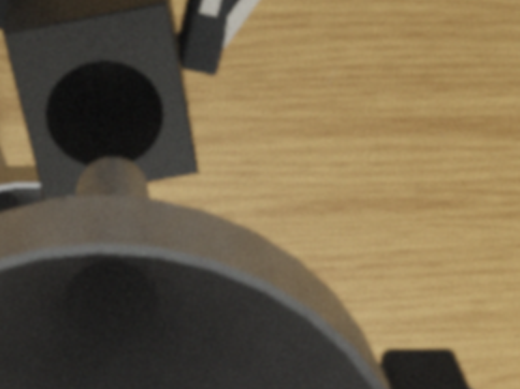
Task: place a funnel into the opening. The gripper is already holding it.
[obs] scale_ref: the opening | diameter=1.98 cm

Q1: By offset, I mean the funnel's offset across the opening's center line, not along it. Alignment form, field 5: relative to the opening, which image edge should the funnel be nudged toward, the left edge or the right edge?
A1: Left edge
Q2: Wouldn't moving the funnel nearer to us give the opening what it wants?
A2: No
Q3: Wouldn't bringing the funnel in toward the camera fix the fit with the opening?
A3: No
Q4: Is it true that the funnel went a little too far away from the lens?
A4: No
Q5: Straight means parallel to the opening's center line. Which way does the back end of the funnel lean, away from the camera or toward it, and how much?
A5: Toward the camera, 7 degrees.
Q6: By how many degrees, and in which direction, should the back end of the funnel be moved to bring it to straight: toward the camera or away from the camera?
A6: 7°, away from the camera
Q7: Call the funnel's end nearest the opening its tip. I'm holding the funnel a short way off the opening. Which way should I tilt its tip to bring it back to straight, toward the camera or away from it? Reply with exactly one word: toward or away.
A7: toward
